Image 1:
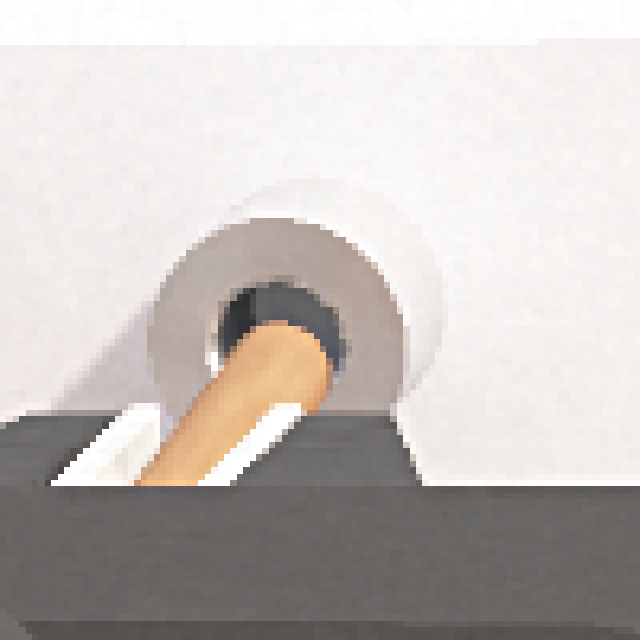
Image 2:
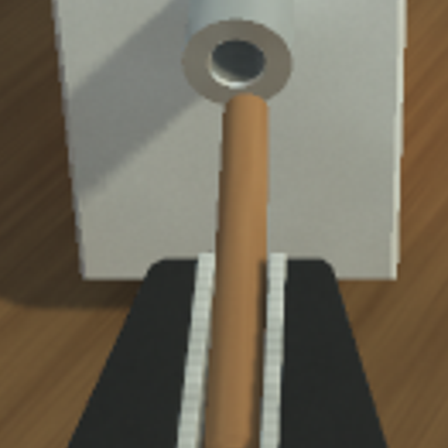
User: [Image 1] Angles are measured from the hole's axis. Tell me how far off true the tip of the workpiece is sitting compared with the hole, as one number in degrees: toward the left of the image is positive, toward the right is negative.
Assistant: 2°
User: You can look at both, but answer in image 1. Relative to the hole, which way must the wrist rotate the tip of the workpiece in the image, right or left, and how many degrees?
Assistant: Right, 2 degrees
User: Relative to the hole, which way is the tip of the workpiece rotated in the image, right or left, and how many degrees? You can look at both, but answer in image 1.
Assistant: Left, 2 degrees
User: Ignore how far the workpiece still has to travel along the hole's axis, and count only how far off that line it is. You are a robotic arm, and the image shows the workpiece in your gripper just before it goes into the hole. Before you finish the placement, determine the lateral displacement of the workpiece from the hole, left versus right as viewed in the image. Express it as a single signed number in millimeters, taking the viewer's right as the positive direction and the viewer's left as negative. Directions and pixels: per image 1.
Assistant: +1 mm
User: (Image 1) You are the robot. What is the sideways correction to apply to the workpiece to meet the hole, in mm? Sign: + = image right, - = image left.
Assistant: -1 mm
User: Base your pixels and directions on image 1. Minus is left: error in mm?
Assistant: 1 mm
